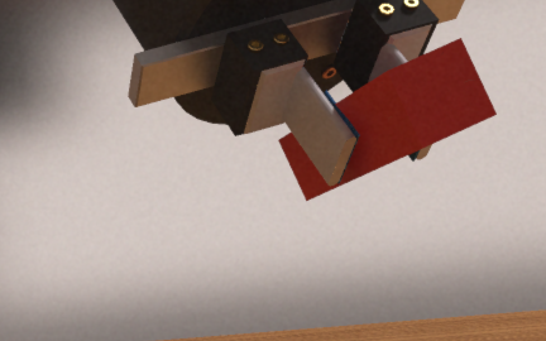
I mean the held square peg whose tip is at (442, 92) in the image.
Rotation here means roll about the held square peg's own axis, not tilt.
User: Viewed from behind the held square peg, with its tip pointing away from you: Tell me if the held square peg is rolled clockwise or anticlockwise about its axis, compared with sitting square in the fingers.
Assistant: Clockwise

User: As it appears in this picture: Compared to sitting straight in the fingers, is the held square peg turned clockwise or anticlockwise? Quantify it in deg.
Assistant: 7° anticlockwise

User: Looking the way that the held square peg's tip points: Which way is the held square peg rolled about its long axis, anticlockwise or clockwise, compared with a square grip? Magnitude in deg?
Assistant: 7° clockwise
